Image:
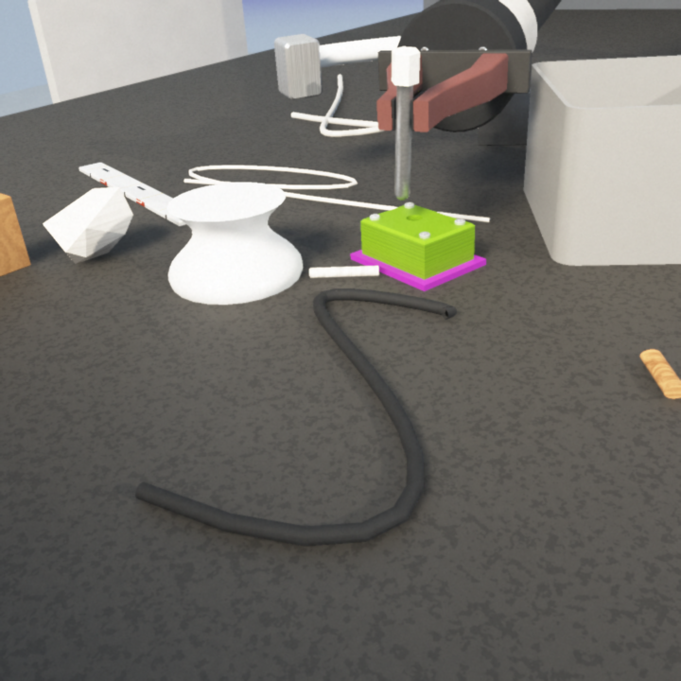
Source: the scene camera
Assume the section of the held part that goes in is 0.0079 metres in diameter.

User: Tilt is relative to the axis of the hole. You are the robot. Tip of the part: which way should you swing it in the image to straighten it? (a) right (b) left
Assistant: a
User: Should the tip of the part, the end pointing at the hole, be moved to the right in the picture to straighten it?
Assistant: Yes
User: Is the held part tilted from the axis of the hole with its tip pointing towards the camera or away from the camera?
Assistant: Away
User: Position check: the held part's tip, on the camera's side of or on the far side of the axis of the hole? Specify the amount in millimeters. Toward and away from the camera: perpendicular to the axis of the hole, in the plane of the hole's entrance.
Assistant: 2.2 mm to the camera's side
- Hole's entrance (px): [414, 217]
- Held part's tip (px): [402, 199]
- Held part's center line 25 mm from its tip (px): [403, 153]
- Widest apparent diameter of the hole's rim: 17 px
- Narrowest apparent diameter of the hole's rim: 6 px
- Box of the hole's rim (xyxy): [406, 214, 422, 220]
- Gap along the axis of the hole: 11.2 mm
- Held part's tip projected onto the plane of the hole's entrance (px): [402, 219]
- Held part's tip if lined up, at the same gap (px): [414, 197]
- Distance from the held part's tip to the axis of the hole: 6.7 mm
